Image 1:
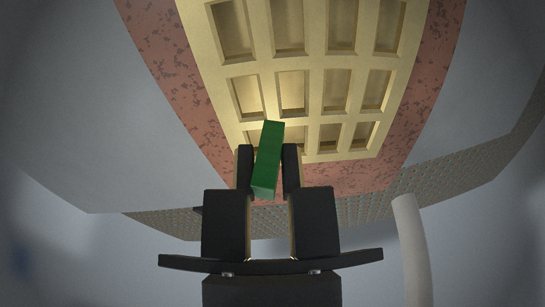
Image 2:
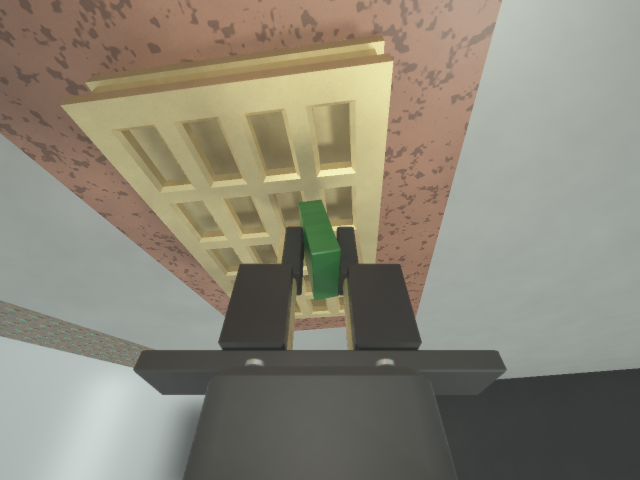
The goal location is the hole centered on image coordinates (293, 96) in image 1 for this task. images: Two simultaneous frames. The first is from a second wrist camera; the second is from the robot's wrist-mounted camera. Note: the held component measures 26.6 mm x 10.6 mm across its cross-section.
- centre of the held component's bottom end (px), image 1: (274, 133)
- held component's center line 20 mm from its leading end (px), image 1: (268, 166)
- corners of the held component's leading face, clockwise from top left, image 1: (264, 118), (285, 121), (283, 145), (266, 142)
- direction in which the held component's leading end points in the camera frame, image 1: [0.16, -0.90, 0.40]
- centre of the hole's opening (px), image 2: (292, 215)
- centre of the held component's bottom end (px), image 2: (311, 224)
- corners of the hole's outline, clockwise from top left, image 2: (272, 196), (300, 193), (309, 231), (285, 233)
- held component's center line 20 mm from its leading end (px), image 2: (319, 251)
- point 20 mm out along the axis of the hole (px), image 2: (290, 244)
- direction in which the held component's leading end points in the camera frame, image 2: [-0.20, -0.63, 0.75]
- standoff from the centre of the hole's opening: 17.4 mm
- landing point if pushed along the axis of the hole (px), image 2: (311, 198)
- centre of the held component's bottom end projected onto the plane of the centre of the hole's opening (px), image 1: (274, 112)

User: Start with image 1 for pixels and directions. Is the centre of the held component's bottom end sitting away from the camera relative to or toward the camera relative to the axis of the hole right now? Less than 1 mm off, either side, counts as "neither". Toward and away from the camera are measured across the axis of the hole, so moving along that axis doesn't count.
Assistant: away

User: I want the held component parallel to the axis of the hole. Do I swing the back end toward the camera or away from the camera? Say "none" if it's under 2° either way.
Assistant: toward

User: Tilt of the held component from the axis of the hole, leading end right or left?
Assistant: right

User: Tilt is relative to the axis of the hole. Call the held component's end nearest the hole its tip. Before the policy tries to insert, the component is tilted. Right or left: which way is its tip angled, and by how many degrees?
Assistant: Right, 12 degrees

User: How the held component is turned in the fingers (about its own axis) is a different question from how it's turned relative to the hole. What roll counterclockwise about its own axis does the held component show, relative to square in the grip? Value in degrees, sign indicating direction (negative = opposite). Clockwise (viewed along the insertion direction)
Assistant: 1

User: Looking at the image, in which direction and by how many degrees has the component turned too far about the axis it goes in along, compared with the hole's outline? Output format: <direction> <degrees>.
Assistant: clockwise 7

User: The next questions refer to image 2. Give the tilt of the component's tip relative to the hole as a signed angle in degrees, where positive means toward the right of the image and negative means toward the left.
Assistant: -9°

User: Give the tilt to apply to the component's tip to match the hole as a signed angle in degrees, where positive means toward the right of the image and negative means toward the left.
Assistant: +9°
